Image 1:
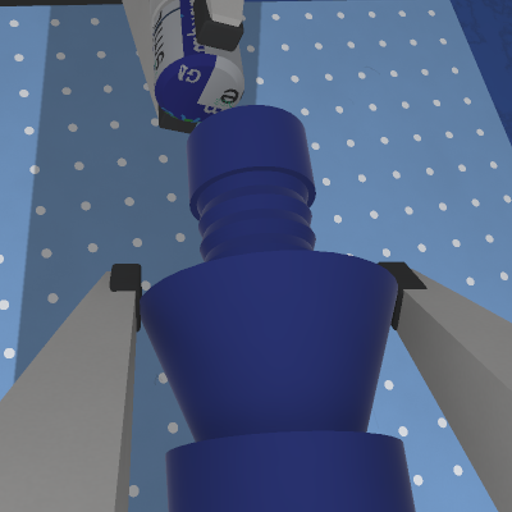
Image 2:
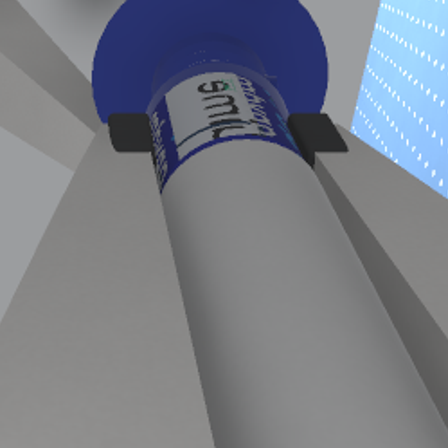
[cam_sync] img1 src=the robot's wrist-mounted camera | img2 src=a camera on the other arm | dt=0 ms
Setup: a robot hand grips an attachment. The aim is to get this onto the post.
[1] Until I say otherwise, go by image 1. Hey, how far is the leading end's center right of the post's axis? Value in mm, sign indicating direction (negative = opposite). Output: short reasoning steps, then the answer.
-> Leading end at (245, 143), post at (200, 95)
Gap along the axis ≈ 9.8 mm
Pushed straight on, it lands at (241, 116)
Its miss has a component of 38.7 px right
Scale that way ≈ 3.77 px/mm
Offset = 38.7 / 3.77 = 10.3 mm
So: +10.3
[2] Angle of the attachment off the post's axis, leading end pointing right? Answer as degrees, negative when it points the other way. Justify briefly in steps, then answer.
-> Leading end at (245, 143)
50 mm back along its center line: (265, 322)
If it were straight, that would be at (269, 314)
The difference has a component of 4.0 px left
At about 4.56 px/mm, that's 4.0 / 4.56 = 0.9 mm
Its tail end leans asin(0.9 / 50) = 1° that way, so its leading end points right
So: +1
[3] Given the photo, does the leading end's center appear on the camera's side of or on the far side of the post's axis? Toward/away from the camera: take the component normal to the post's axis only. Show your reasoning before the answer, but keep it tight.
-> Image 1: leading end at (245, 143), post at (200, 95)
Image 2: leading end at (221, 169), post at (212, 129)
Let g be the gap along the axis, d the offset away from image 1's camera, and s the offset to the right in image 1
s ≈ 10.3 mm
In image 1 it looks 13.6 mm out along the axis: 0.69 g + 0.72 d - 0.03 s = 13.6
In image 2 it looks -8.0 mm out along the axis: 0.47 g - 0.65 d - 0.6 s = -8.0
Solving: g = 9.8 mm, d = 9.9 mm
So: Far side
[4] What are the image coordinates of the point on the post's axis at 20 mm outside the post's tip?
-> (205, 153)
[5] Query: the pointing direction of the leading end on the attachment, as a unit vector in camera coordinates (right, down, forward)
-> [-0.02, -0.89, 0.46]
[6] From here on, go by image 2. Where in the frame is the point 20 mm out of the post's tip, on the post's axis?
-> (198, 84)
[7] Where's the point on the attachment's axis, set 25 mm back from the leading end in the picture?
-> (213, 117)
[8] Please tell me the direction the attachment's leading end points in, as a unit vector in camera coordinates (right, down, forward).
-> [-0.08, 0.41, -0.91]
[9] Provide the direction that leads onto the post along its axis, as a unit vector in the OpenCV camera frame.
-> [0.00, 0.43, -0.90]
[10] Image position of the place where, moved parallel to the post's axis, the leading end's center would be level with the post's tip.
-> (229, 195)
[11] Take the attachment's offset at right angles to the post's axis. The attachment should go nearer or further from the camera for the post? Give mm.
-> Nearer, 14.3 mm.
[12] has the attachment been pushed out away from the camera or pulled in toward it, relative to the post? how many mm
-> pushed out away from the camera, 14.3 mm
